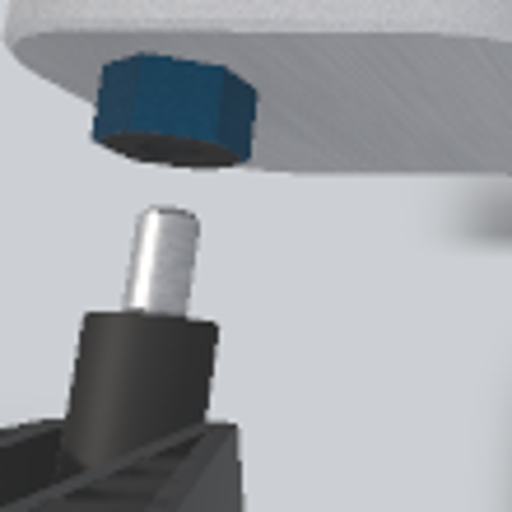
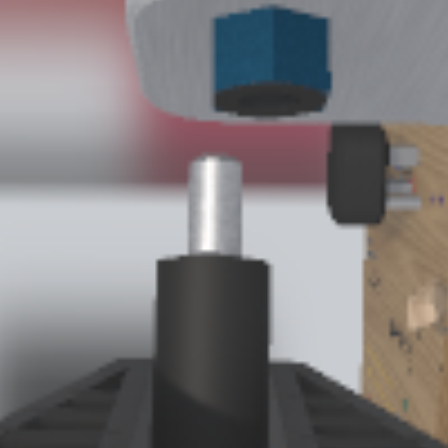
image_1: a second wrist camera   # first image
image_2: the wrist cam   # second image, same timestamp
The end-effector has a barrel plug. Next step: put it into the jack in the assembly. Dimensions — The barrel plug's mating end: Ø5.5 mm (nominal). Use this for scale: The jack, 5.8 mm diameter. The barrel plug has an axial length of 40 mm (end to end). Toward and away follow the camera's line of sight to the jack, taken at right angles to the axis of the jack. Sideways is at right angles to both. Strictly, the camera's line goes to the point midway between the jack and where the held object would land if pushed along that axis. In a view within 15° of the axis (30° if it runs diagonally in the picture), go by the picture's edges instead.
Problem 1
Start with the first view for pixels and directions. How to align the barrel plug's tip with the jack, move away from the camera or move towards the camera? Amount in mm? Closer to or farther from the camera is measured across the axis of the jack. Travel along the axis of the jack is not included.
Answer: 11 mm towards
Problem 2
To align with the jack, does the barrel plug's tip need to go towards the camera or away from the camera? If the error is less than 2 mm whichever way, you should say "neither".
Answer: Towards
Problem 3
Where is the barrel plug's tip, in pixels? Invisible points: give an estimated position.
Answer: [170, 211]
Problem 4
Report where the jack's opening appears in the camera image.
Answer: [172, 151]
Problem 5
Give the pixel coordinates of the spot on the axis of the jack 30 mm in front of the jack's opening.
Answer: [124, 487]
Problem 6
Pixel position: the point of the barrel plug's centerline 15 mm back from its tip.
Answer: [147, 361]
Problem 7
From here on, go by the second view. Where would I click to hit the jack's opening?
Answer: [269, 101]
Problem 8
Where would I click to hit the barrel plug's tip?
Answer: [216, 158]
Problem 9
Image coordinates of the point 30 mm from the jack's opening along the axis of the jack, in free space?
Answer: [271, 424]
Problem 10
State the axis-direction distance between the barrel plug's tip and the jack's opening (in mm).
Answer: 3
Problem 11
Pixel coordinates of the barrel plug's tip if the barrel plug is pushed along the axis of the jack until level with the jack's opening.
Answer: [216, 127]
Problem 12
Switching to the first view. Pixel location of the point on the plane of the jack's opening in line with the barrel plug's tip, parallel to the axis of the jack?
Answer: [175, 179]
